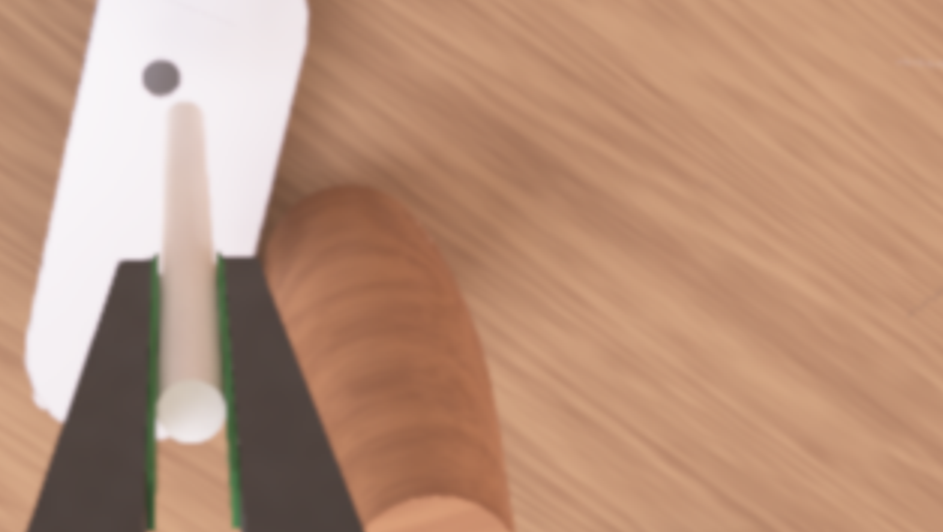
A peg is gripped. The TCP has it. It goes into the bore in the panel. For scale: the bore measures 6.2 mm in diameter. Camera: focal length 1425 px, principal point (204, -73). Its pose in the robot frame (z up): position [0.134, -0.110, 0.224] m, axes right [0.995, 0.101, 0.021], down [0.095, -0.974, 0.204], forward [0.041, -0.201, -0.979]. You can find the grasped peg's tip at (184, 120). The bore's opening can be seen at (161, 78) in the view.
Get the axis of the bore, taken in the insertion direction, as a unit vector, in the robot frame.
[0.00, 0.00, -1.00]
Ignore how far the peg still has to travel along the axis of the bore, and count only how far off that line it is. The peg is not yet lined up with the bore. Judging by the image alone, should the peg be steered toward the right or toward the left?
Toward the left
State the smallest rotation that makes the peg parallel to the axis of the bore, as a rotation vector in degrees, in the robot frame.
[0, 0, 0]
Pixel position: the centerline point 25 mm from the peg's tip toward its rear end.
(186, 192)
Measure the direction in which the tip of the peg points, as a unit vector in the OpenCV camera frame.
[-0.02, -0.20, 0.98]
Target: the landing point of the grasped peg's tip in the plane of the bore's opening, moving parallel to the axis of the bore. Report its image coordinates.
(183, 77)
